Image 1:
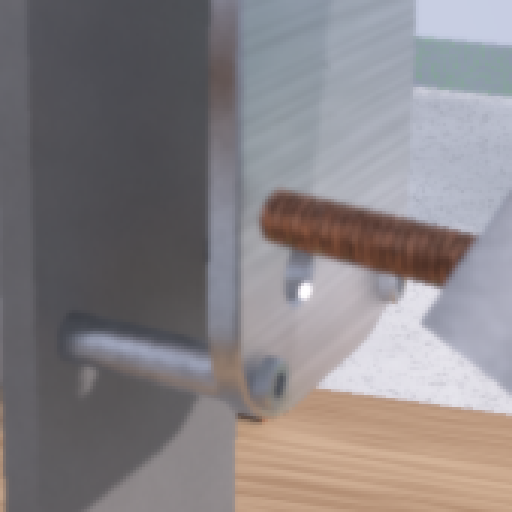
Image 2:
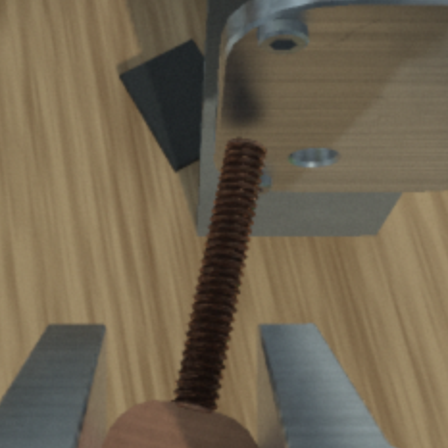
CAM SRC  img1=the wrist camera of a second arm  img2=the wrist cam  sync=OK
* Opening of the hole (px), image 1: (300, 271)
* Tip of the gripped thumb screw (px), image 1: (275, 215)
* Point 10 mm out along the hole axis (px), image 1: (403, 291)
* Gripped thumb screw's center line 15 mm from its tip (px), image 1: (427, 254)
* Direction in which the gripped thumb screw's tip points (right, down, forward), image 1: [-0.73, -0.17, 0.67]
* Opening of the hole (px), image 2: (314, 157)
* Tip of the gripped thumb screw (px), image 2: (246, 146)
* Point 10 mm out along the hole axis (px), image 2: (319, 236)
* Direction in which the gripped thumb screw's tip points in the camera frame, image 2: [0.21, -0.85, 0.48]
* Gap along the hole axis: 1.6 mm
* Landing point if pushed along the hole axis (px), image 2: (246, 132)
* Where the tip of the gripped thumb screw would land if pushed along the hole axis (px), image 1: (258, 212)
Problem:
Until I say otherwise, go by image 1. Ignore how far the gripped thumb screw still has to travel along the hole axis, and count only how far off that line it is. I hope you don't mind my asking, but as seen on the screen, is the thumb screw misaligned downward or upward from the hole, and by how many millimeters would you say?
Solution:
Upward, 4.5 mm
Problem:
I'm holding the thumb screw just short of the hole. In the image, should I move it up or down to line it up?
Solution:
down
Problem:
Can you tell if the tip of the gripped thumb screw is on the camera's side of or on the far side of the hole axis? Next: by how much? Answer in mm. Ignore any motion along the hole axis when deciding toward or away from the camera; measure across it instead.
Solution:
Camera's side, 11.4 mm
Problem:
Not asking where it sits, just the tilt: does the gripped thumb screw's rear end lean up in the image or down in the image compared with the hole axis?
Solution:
Down
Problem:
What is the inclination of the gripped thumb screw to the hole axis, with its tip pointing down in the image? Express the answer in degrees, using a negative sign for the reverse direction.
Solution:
-4
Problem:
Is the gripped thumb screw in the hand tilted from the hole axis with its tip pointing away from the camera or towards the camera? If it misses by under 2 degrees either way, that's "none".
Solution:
Away
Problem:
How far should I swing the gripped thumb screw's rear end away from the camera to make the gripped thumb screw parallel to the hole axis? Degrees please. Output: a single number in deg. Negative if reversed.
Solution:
12
